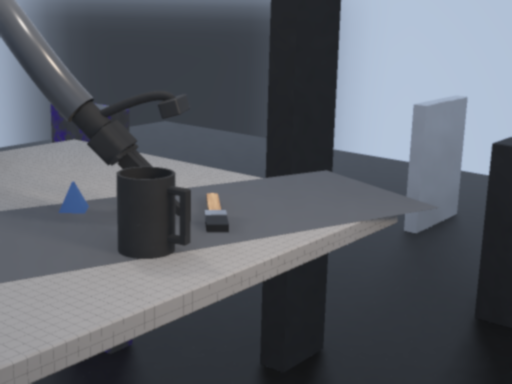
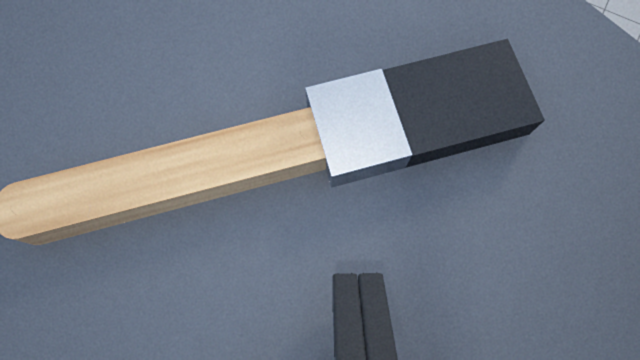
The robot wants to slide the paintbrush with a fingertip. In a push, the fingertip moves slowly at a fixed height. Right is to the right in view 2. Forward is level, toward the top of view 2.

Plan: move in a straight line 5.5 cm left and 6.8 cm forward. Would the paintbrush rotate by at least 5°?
Yes
